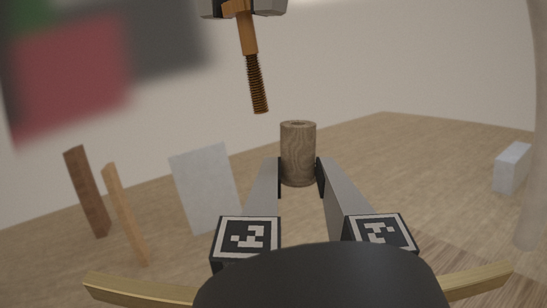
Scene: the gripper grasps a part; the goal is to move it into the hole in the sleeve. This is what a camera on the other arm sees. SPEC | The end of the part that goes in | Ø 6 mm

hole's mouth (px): (298, 123)
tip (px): (261, 112)
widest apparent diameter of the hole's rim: 15 px
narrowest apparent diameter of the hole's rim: 3 px
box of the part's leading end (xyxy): [253, 110, 269, 114]
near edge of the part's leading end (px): (260, 114)
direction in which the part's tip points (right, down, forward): [0.16, 0.91, 0.39]
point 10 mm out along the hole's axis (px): (298, 102)

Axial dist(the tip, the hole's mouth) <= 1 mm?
no
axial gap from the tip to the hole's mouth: 1.02 cm
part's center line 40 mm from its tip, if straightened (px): (259, 3)
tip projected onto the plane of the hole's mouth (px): (262, 138)

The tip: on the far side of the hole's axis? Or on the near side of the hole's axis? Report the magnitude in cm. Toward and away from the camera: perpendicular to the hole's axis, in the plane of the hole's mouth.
near side, 2.65 cm

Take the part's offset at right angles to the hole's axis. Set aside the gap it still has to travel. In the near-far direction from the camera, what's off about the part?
It's too near the camera.

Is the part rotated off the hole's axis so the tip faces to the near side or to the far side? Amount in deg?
far side, 4 degrees
